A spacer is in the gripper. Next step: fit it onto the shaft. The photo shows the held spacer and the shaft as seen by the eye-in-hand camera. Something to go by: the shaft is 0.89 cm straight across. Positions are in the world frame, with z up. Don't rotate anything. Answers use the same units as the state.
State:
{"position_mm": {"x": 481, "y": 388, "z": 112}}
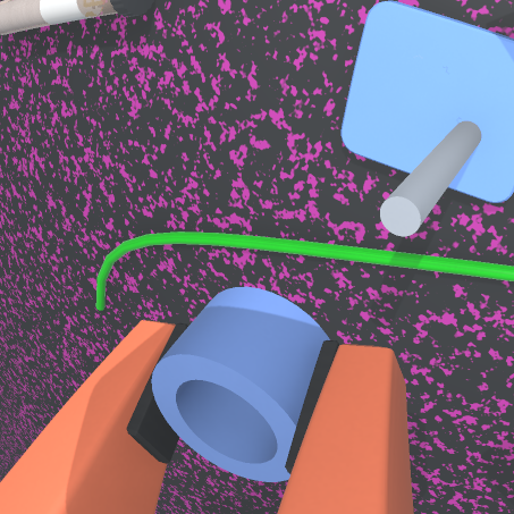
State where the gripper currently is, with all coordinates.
{"x": 481, "y": 388, "z": 112}
